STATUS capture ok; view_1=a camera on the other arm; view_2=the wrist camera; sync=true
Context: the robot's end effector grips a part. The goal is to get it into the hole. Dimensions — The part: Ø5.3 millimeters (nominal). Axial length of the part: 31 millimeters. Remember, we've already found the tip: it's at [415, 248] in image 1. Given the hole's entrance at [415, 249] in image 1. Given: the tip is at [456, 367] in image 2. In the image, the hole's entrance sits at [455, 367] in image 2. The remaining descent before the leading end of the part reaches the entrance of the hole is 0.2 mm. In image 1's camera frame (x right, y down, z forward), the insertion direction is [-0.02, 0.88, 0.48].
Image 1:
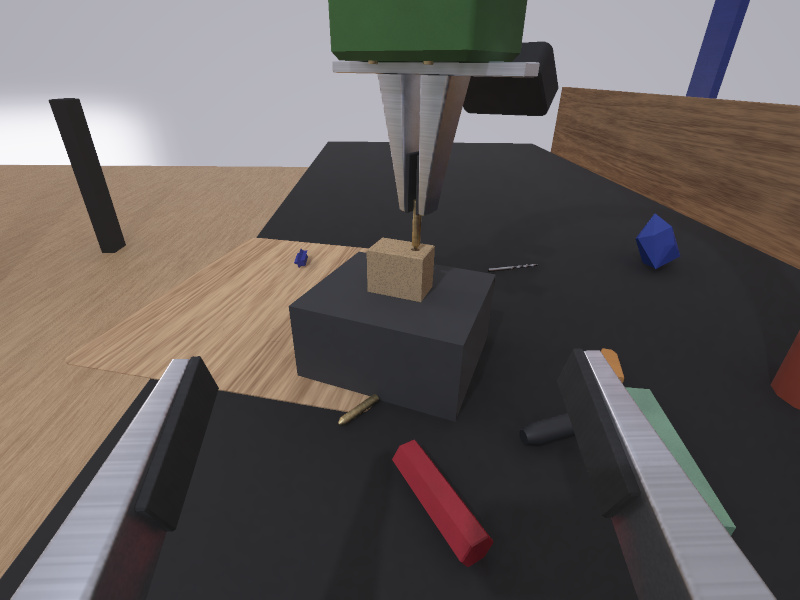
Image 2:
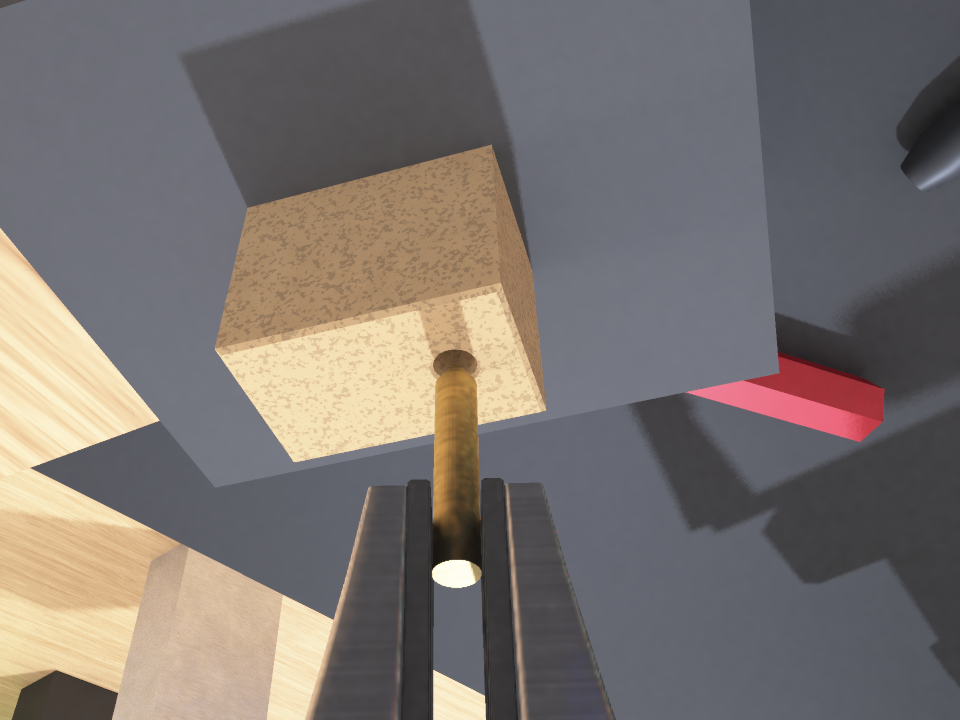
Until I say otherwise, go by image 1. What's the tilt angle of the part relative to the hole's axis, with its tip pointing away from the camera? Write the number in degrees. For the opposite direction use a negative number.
-2
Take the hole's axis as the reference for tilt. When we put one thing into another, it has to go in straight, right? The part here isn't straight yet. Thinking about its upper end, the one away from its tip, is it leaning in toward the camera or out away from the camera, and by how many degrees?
Out away from the camera, 2 degrees.
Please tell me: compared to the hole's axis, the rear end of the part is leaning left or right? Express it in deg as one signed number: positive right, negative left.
1
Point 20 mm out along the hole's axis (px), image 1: [416, 218]
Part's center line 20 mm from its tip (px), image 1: [417, 218]
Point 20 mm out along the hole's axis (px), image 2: [456, 492]
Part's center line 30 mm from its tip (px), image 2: [456, 564]
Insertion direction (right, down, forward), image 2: [-0.03, -0.72, 0.69]
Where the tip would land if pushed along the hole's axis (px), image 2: [456, 366]
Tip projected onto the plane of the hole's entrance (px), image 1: [415, 249]
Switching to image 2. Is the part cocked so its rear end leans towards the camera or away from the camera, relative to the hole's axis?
Towards
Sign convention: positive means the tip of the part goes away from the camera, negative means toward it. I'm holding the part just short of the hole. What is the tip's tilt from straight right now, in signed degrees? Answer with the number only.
2
